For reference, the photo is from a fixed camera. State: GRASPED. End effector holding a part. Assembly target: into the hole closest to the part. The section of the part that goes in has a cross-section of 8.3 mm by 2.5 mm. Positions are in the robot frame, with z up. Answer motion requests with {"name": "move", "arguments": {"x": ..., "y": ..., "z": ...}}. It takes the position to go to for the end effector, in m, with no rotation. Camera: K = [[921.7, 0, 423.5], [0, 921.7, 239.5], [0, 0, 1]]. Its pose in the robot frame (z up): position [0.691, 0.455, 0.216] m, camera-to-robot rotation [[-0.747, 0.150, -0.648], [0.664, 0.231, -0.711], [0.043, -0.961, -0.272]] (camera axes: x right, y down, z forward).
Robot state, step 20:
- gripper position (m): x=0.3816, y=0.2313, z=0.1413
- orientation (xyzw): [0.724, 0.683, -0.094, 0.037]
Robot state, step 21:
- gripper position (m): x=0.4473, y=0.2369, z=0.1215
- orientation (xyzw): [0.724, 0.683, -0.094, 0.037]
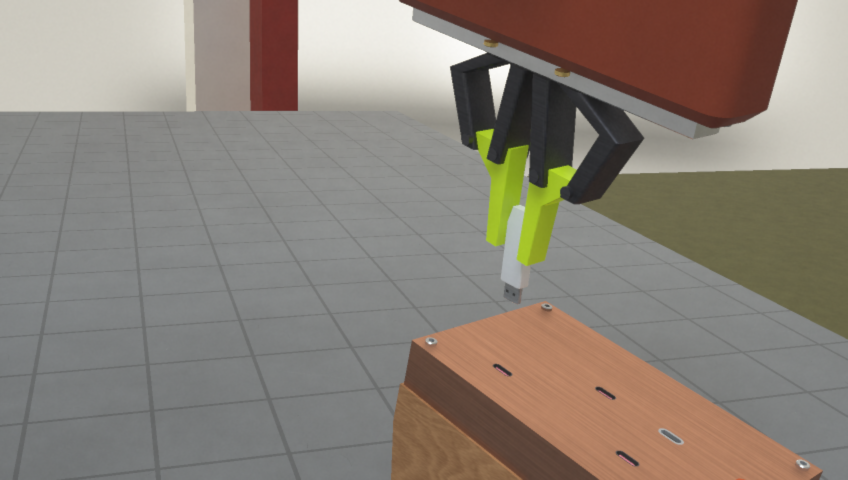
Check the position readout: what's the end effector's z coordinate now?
0.1215
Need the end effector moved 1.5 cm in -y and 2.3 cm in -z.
{"name": "move", "arguments": {"x": 0.4473, "y": 0.2219, "z": 0.0985}}
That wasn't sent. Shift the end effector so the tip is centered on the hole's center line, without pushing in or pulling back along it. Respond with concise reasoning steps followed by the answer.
Now at x=0.4473, y=0.2369, z=0.1215
Move by x=-0.0039, y=0.0001, z=0.0000
x: 0.4473 - 0.0039 = 0.4434
y: 0.2369 + 0.0001 = 0.2370
z: 0.1215 + 0.0000 = 0.1215
=> {"name": "move", "arguments": {"x": 0.4434, "y": 0.2370, "z": 0.1215}}
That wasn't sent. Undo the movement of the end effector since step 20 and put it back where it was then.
{"name": "move", "arguments": {"x": 0.3816, "y": 0.2313, "z": 0.1413}}
